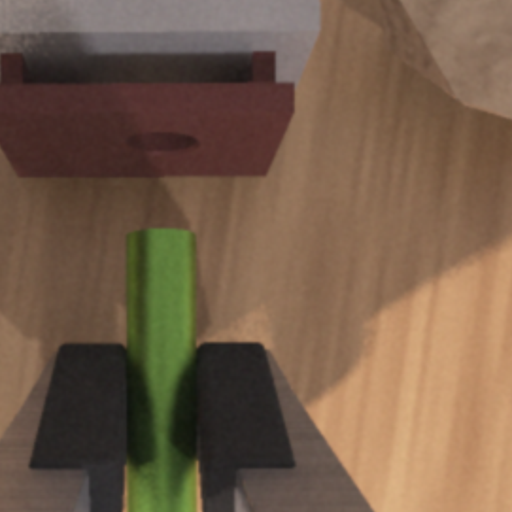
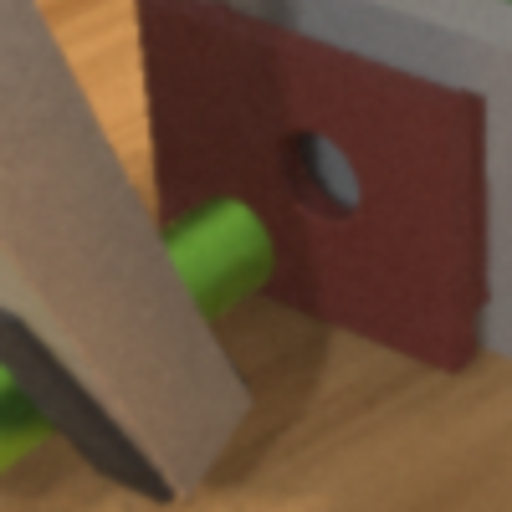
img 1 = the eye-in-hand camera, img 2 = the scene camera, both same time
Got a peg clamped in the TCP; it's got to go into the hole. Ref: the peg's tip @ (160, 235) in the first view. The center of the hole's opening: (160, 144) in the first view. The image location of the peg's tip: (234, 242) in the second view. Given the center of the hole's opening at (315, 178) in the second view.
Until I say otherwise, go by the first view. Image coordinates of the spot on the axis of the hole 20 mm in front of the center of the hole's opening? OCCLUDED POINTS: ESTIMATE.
(161, 282)

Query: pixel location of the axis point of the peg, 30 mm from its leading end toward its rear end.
(162, 443)

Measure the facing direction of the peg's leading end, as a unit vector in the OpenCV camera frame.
[-0.01, -1.00, 0.02]

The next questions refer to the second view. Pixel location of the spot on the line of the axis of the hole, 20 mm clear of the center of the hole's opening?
(187, 267)

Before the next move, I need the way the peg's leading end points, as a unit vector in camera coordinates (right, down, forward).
[0.58, -0.51, 0.64]

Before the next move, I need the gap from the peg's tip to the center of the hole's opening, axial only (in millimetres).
13.0 mm

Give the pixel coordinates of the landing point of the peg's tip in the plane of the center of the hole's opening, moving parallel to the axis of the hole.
(316, 185)

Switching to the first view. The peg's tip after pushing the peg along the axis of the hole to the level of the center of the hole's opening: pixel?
(160, 146)

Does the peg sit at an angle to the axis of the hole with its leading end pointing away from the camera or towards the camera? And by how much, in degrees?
0°

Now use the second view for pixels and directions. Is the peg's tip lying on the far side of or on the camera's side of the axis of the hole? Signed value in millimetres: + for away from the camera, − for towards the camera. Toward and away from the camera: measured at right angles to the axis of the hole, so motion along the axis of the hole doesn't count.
0.5
